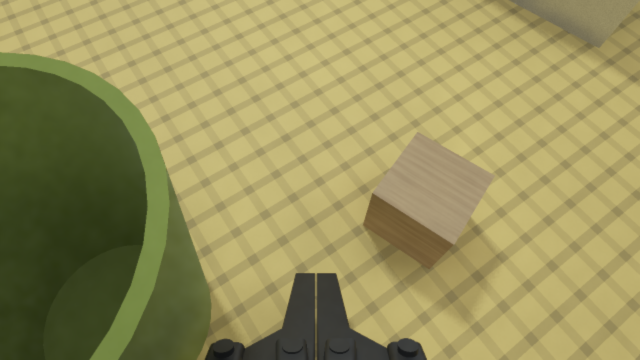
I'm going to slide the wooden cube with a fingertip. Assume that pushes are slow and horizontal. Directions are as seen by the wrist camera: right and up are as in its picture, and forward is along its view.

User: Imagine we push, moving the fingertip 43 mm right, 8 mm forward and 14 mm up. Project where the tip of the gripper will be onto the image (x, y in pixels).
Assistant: (443, 246)

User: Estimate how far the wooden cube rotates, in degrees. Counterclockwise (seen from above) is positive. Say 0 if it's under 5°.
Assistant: 34

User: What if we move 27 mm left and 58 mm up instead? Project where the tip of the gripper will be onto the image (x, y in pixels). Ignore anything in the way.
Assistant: (231, 114)

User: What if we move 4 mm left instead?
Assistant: (303, 295)

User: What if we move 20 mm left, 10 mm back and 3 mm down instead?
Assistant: (245, 317)

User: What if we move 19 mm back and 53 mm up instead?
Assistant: (315, 120)
